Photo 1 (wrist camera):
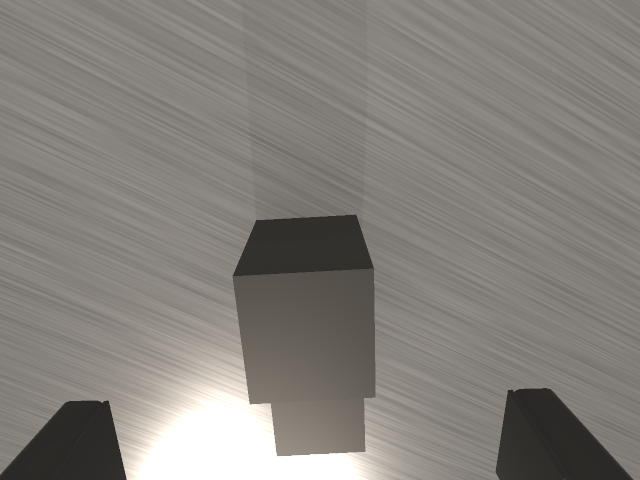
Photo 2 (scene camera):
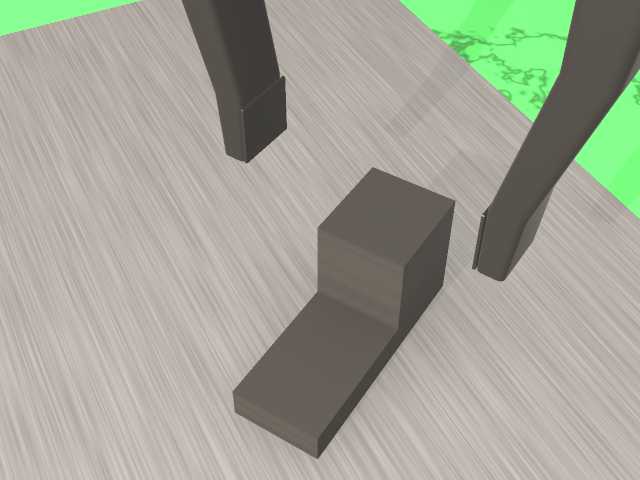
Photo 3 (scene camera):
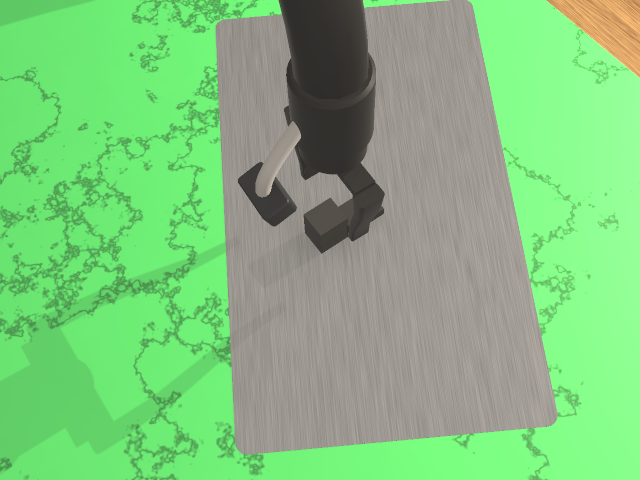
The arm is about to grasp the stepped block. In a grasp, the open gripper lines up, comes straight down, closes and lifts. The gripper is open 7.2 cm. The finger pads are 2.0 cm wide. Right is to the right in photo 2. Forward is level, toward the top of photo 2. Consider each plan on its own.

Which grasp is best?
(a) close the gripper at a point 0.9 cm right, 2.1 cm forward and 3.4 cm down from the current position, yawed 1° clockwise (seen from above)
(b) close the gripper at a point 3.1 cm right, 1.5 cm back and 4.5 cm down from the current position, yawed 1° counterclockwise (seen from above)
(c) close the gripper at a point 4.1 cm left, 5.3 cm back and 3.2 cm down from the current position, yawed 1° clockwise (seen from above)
(a)

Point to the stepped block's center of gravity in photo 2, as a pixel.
[366, 288]

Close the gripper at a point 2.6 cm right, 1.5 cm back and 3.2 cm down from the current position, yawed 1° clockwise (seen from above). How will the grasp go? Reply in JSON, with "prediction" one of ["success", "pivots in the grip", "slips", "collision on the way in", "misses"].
{"prediction": "collision on the way in"}

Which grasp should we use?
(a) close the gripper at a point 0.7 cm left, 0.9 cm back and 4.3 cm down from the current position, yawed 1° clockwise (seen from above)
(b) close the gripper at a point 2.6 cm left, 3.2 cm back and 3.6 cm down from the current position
(a)

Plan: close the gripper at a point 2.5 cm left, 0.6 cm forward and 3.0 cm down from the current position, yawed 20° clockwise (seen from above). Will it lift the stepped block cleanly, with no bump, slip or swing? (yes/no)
no

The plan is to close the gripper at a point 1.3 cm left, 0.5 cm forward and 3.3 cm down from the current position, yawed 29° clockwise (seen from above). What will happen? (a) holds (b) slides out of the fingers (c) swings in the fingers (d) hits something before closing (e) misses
b

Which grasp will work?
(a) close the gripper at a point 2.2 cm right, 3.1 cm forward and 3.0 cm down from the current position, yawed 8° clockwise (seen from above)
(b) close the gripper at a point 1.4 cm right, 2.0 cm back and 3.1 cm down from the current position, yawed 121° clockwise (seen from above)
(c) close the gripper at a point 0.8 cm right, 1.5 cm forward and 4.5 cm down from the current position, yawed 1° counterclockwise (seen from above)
(c)

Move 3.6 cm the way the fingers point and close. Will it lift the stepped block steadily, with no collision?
Yes

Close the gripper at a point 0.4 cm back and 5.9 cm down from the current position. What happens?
A finger hits the table on the way in.

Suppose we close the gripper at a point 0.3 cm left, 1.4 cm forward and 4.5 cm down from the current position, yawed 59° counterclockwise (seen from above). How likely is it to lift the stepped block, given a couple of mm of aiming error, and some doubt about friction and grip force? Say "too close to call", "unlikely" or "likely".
too close to call
